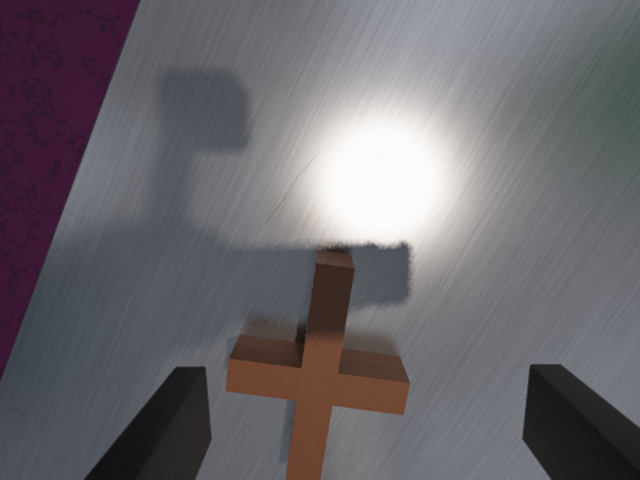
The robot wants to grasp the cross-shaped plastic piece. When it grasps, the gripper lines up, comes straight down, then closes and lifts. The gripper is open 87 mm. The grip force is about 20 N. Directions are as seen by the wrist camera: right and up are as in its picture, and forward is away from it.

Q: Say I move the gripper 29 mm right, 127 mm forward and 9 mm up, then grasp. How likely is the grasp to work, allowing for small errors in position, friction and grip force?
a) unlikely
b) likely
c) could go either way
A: a

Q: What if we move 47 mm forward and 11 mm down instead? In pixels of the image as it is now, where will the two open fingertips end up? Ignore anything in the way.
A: [243, 381] and [461, 379]

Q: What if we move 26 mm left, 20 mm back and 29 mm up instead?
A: [63, 315] and [455, 311]

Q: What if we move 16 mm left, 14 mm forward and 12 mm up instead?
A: [171, 348] and [448, 346]

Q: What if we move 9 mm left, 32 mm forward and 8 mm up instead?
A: [209, 345] and [451, 343]

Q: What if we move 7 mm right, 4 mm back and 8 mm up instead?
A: [230, 382] and [560, 380]

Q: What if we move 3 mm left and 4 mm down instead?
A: [198, 417] and [514, 416]

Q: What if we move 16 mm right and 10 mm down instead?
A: [265, 439] and [583, 438]
